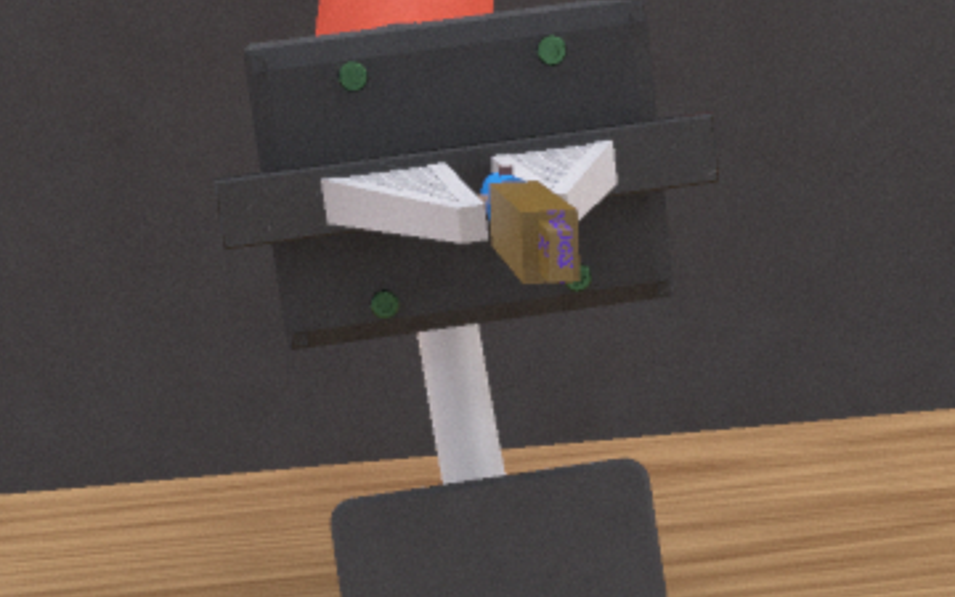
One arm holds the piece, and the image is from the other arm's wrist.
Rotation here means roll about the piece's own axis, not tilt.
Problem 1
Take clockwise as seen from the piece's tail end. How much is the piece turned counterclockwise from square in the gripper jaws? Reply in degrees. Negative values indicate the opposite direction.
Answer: 5
